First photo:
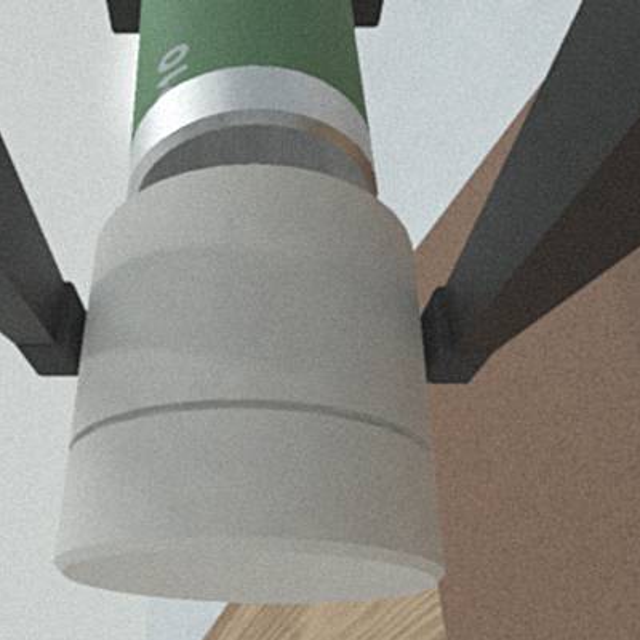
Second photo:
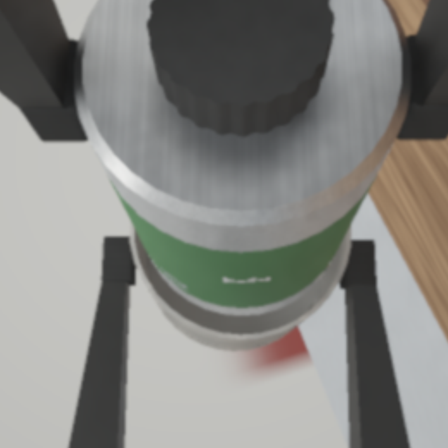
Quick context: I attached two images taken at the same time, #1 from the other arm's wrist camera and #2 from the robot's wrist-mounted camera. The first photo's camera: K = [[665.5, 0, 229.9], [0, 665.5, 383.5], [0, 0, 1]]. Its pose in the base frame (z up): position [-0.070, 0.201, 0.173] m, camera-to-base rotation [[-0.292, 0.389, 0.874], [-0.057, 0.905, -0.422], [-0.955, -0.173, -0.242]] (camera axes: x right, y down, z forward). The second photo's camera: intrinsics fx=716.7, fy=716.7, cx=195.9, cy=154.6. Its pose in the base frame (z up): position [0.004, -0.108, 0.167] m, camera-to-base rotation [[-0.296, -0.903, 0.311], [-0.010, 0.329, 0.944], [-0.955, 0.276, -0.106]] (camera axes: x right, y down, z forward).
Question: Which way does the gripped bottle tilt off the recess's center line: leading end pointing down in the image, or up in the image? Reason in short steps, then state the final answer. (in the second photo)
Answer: Leading end at [240, 216]
50 mm back along its center line: [240, 156]
If it were straight, that would be at [249, 166]
The difference has a component of 10.3 px up in the image
At about 4.1 px/mm, that's 10.3 / 4.1 = 2.5 mm
Its back end leans asin(2.5 / 50) = 3° that way, so its leading end points down in the image
=> Down
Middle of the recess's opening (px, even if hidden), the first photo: [253, 274]
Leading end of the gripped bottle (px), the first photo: [252, 217]
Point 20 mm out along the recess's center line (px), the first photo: [254, 204]
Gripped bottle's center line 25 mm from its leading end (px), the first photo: [249, 140]
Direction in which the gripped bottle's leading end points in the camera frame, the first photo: [0.01, 0.89, -0.45]
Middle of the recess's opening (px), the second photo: [240, 225]
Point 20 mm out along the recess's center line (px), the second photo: [242, 210]
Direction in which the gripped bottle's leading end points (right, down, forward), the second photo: [0.06, 0.36, 0.93]
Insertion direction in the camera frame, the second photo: [0.02, 0.31, 0.95]
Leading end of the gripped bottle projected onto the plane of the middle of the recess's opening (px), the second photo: [238, 228]
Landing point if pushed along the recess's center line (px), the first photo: [251, 272]

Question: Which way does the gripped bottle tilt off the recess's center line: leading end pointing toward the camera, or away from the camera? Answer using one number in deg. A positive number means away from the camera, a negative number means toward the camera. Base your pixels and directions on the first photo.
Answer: -3

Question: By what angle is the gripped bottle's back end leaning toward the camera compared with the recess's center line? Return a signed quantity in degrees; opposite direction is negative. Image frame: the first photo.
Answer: -3

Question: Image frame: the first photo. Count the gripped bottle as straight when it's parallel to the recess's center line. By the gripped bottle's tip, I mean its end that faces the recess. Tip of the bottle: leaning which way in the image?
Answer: Right

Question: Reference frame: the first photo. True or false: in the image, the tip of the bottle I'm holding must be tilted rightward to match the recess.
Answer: False

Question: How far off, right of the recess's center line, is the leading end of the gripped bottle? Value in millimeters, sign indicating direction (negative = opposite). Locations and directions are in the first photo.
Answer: -0.4

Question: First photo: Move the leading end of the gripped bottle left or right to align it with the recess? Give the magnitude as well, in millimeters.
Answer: 0.4 mm right
